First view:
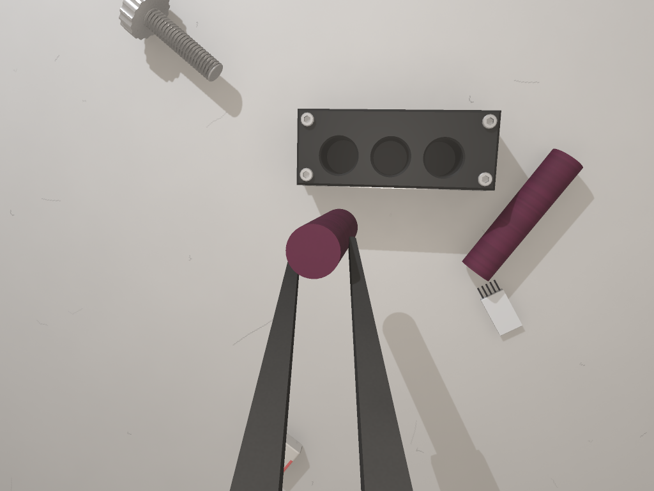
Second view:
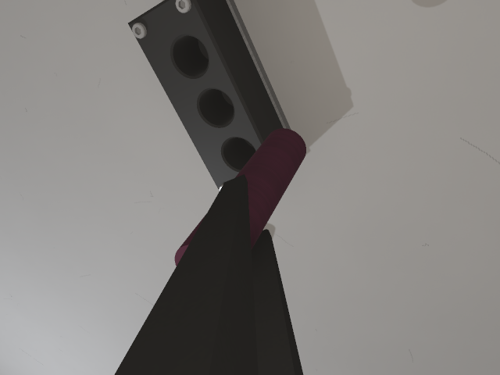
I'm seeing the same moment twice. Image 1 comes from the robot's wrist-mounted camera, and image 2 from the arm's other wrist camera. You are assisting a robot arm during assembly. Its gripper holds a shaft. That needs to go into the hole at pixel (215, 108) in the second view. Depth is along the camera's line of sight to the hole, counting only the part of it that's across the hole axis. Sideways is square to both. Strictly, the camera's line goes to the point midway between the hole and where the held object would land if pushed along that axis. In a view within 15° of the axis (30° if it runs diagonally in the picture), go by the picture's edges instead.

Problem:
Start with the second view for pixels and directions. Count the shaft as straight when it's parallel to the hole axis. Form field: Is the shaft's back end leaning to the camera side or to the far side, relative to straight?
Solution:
The back end leans 2° to the far side.
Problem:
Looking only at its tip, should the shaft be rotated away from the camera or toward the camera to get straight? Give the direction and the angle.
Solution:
Away from the camera, 2°
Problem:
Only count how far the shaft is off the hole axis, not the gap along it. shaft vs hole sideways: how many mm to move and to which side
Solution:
35.0 mm, left
